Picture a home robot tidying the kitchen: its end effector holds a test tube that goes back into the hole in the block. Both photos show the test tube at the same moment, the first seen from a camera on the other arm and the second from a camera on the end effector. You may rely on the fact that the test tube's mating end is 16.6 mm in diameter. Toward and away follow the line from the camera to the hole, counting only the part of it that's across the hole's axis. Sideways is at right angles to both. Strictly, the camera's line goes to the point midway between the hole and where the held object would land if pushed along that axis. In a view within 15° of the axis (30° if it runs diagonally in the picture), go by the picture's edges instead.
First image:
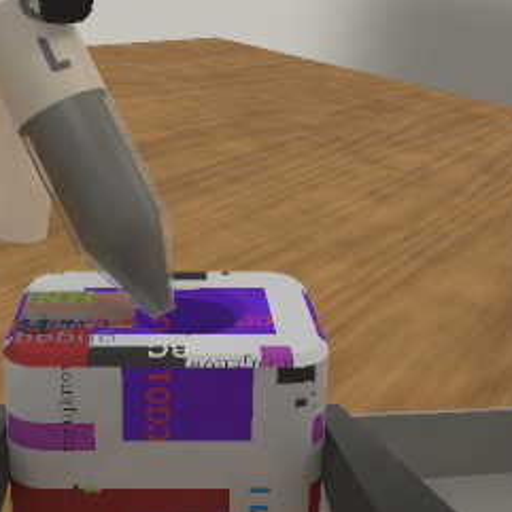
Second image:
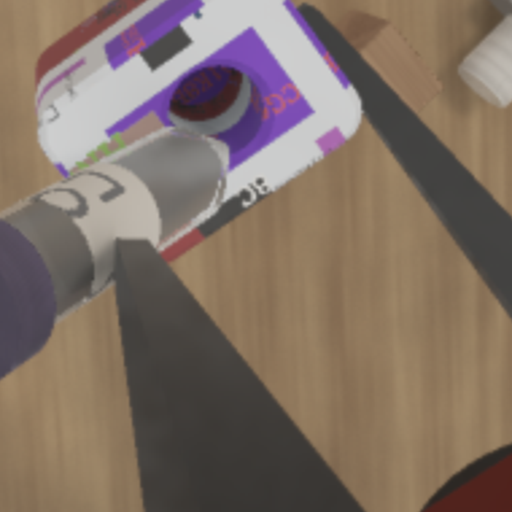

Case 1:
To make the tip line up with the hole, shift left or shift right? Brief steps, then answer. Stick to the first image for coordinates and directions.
Tip at (163,314), hole at (186,309)
Gap along the axis ≈ 1.3 mm
Pushed straight in, it lands at (163,322)
Its miss has a component of 22.6 px left
Scale that way ≈ 5.99 px/mm
Offset = 22.6 / 5.99 = 3.8 mm
Final answer: Right
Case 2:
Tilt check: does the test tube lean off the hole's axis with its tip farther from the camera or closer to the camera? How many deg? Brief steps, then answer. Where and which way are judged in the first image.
If it were straight, the test tube would be seen about 66° from end-on
It's seen about 90° from end-on
Its tail end leans 90 - 66 = 24° farther from the camera, so its tip points closer to the camera
Final answer: 24 deg closer
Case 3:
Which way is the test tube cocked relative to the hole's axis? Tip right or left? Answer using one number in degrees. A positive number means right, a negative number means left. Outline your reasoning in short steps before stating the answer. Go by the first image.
Tip at (163,314)
50 mm back along its center line: (32,49)
If it were straight, that would be at (163,4)
The difference has a component of 141.9 px left
At about 6.29 px/mm, that's 141.9 / 6.29 = 22.6 mm
Its tail end leans asin(22.6 / 50) = 27° that way, so its tip points right
Final answer: 27
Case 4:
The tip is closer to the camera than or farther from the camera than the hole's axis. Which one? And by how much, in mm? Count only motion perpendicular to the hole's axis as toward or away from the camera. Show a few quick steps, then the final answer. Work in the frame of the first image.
The first image: tip at (163,314), hole at (186,309)
The second image: tip at (218,151), hole at (217,114)
Let g be the gap along the axis, d the offset away from the first image's camera, and s the offset to the right in the first image
s ≈ -3.8 mm
In the first image it looks -0.9 mm out along the axis: 0.92 g + 0.4 d + 0.01 s = -0.9
In the second image it looks 5.9 mm out along the axis: 0.34 g - 0.93 d - 0.11 s = 5.9
Solving: g = 1.4 mm, d = -5.4 mm
Final answer: 5.4 mm closer
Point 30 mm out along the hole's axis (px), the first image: (187,137)
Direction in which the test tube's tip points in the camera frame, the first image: [0.45, 0.89, -0.10]
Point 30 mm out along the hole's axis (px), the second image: (250,173)
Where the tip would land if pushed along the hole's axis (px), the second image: (217,149)
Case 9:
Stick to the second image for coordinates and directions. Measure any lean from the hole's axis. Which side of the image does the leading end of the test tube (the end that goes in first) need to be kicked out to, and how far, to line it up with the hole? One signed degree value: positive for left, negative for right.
30°
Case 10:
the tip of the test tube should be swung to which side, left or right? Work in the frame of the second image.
left
